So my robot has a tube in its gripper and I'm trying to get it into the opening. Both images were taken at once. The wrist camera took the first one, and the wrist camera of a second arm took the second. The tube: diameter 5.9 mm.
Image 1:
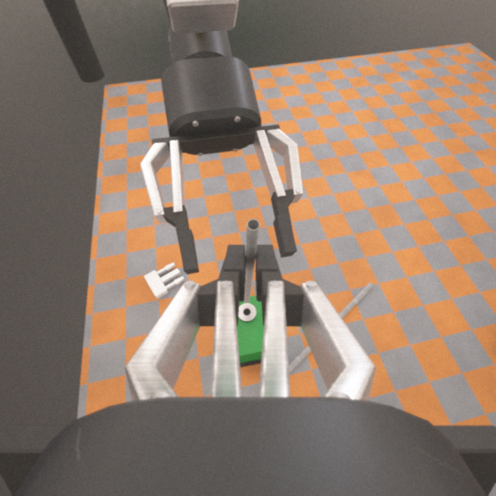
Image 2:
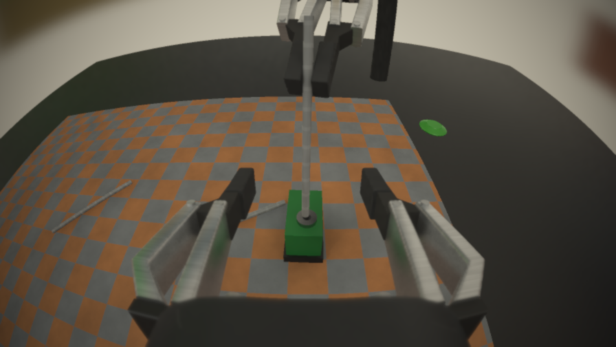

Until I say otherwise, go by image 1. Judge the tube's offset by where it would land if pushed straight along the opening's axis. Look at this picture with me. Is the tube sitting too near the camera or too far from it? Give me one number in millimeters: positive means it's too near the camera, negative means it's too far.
-7.5 mm
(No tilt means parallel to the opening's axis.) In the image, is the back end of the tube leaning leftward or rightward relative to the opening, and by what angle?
Rightward, 2°
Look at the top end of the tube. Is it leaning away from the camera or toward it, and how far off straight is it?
Toward the camera, 9 degrees
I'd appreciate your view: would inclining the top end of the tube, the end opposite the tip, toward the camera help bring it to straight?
No
